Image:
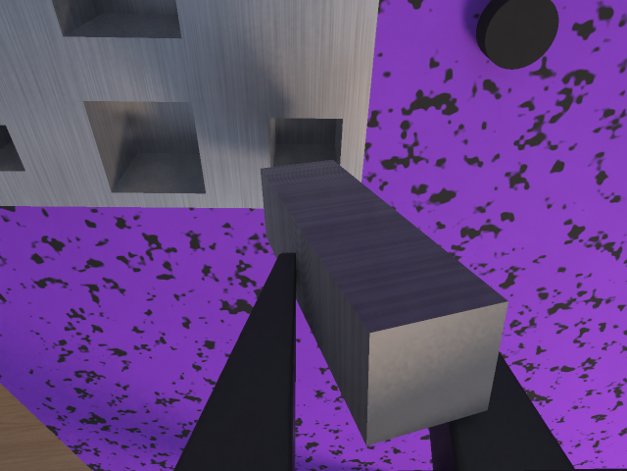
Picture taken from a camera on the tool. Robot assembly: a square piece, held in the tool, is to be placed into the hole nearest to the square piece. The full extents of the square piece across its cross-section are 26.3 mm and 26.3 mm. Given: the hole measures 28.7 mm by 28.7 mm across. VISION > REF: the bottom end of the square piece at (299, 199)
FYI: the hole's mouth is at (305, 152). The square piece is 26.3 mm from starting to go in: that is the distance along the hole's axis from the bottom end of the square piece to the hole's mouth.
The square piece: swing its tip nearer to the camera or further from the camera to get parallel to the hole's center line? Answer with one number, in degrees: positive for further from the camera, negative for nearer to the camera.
-13.0

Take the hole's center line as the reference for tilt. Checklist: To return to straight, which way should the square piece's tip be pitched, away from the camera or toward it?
The tip should be pitched 13.0° toward the camera.

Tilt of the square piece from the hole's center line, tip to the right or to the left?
Left

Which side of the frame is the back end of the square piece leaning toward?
Right

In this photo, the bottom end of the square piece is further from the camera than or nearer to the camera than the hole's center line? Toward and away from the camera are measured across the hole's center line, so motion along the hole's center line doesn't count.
Further

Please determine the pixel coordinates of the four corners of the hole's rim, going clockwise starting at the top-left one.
(267, 117), (342, 118), (339, 183), (271, 182)

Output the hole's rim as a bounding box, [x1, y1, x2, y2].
[267, 117, 342, 183]

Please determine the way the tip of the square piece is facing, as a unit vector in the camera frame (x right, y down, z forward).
[-0.29, -0.41, 0.86]

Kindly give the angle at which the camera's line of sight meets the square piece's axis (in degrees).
25.4 degrees

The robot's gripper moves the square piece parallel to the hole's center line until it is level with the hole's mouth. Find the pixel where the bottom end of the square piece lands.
(300, 163)
